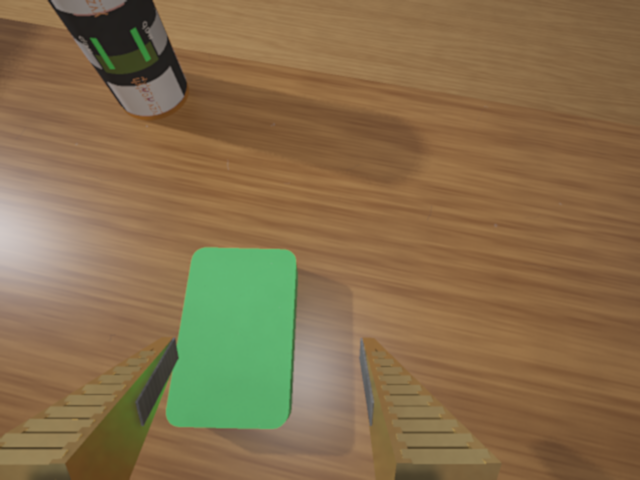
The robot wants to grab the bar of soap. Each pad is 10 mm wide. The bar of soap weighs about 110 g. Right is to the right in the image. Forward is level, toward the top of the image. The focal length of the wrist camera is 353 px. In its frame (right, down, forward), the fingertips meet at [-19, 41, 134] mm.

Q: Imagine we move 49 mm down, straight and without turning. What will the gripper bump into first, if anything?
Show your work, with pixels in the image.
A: Path of the gripper's tip: [268, 348] to [280, 357]
Height above the table: 73 mm to 24 mm
After 44 mm, a finger hits the bar of soap at [209, 364].
Answer: The bar of soap
